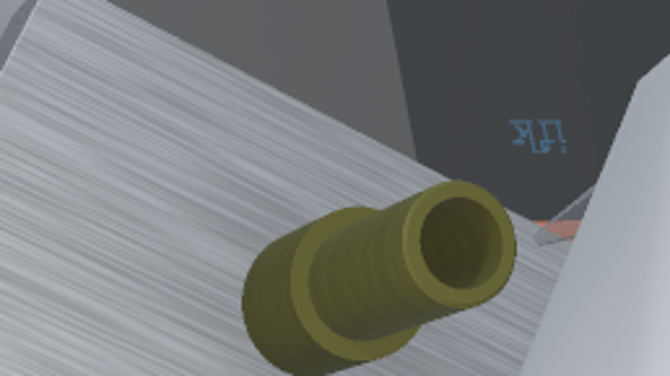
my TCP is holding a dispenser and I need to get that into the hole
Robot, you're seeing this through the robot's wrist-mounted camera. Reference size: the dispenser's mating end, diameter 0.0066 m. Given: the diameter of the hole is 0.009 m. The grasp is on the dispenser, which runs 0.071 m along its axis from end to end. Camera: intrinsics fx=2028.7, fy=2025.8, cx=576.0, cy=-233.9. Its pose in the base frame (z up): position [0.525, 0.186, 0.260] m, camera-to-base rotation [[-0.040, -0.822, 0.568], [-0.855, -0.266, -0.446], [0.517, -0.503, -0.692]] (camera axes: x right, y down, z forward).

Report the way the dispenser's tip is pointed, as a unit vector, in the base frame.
[0.16, -0.09, -0.98]
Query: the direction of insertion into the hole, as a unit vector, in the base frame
[0.18, -0.06, -0.98]
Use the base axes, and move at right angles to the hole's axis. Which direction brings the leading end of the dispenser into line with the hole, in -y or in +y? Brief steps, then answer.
Move down in the image ≈ -2.3 mm, along [-0.88, -0.45, -0.14]
Move away from the camera ≈ -1.7 mm, along [0.44, -0.89, 0.13]
y: -2.3 × -0.45 + -1.7 × -0.89 = 2.5 mm
Answer: +y
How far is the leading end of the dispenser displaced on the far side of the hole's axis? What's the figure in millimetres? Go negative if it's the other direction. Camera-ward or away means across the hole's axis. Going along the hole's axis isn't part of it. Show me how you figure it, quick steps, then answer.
Tip at (539, 238), hole at (461, 243)
Gap along the axis ≈ 12.0 mm
Pushed straight in, it lands at (484, 259)
Its miss has a component of 15.9 px away from the camera
Scale that way ≈ 9.17 px/mm
Offset = 15.9 / 9.17 = 1.7 mm
Answer: 1.7
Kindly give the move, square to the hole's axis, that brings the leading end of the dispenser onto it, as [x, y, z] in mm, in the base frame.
[1.2, 2.6, 0.1]
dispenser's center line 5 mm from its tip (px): (562, 227)
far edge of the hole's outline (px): (499, 228)
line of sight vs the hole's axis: 27 degrees
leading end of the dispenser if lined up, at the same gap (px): (516, 221)
